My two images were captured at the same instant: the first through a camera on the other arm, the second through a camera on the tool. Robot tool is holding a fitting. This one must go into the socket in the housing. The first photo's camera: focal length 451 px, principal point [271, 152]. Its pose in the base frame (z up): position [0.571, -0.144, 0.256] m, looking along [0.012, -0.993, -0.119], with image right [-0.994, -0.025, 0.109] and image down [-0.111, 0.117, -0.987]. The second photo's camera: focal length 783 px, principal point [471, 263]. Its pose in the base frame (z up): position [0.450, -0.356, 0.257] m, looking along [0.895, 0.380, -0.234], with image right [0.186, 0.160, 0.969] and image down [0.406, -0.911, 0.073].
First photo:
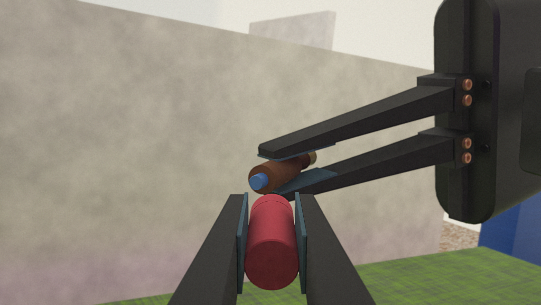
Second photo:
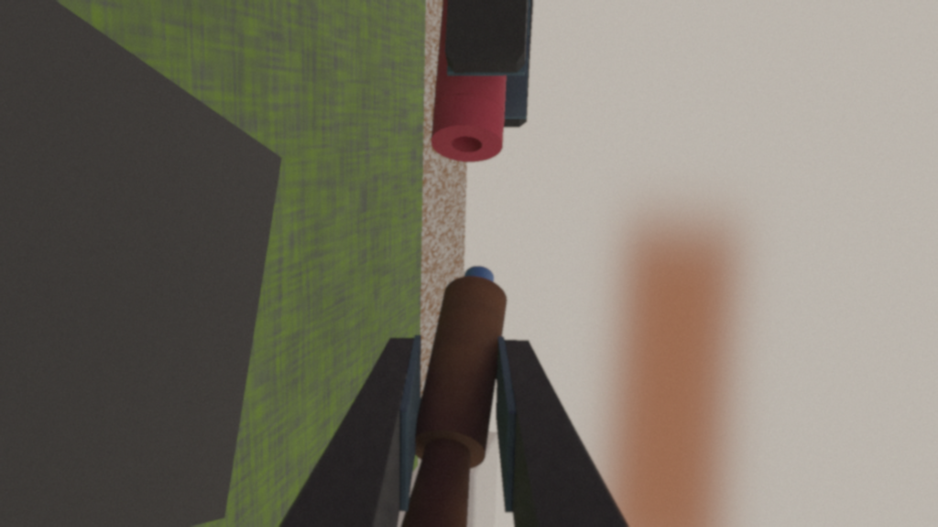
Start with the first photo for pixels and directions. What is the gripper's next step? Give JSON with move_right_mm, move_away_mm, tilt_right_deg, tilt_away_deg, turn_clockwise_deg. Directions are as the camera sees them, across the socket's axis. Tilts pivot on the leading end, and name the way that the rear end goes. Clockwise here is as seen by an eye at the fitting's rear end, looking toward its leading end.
{"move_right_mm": 6.0, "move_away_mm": 2.8, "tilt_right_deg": -22, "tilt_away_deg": -2, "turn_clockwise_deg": 0}

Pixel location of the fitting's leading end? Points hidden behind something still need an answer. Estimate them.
[255, 183]

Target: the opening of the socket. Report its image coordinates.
[271, 214]

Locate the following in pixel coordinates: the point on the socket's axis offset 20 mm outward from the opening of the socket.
[271, 194]

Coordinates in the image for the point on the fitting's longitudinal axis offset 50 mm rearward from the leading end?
[300, 160]

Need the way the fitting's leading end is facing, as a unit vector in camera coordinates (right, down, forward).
[-0.38, 0.15, -0.91]

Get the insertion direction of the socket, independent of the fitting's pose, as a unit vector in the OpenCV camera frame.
[0.00, 0.22, -0.98]

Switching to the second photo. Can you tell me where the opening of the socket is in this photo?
[466, 144]

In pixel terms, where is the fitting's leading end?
[479, 275]

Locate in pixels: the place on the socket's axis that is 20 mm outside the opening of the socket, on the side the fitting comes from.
[460, 243]

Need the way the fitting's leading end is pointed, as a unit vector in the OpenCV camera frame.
[0.14, -0.71, 0.69]

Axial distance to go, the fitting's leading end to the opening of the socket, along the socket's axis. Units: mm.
23.7 mm

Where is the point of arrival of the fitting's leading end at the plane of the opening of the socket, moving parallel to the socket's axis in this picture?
[485, 160]

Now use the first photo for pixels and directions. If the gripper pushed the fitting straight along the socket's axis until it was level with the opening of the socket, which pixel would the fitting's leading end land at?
[253, 204]

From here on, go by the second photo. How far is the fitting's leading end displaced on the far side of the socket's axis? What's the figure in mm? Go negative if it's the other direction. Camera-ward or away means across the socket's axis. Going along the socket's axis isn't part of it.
5.4

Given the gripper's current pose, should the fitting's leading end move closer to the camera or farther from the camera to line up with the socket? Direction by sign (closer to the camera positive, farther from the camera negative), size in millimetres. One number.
5.4
